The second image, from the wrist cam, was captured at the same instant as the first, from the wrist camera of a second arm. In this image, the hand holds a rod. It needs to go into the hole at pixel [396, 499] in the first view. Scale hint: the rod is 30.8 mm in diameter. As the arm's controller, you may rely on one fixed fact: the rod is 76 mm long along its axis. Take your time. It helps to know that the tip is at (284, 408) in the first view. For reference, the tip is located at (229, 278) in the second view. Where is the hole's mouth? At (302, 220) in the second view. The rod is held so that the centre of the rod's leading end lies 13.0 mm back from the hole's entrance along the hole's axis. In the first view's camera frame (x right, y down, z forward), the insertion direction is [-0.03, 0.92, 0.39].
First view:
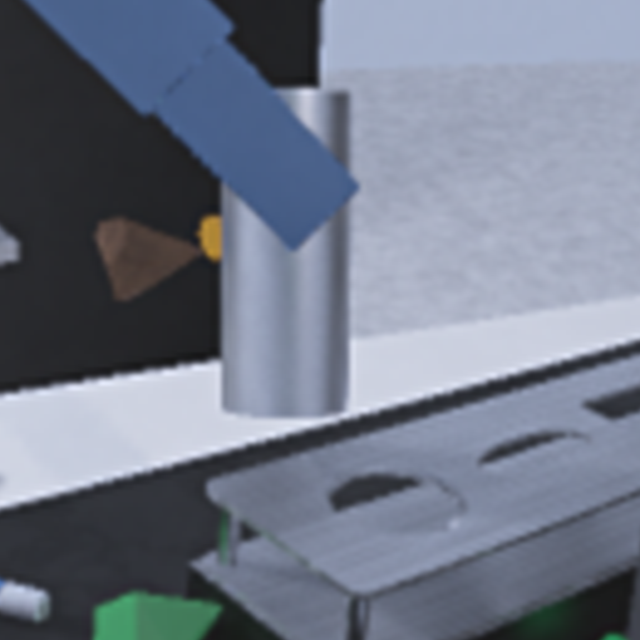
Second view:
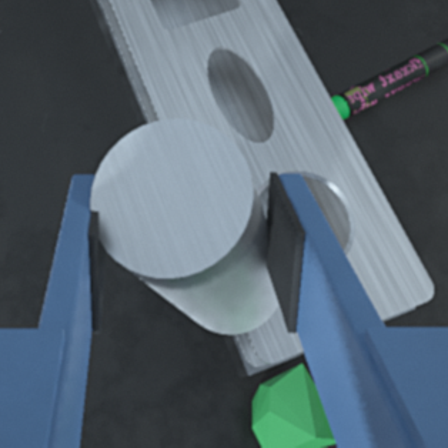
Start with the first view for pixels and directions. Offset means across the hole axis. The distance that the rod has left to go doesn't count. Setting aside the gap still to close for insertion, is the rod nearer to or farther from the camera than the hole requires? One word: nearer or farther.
farther
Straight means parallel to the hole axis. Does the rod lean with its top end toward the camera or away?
away
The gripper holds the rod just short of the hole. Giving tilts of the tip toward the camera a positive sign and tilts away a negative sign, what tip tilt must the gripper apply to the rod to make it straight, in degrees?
-15.0°
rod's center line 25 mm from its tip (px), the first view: (285, 305)
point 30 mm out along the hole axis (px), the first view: (409, 381)
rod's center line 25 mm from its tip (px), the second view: (214, 257)
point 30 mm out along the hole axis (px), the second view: (327, 192)
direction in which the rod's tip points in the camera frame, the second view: [0.28, 0.44, 0.85]
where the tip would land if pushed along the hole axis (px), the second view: (223, 285)
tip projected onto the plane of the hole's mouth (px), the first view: (280, 456)
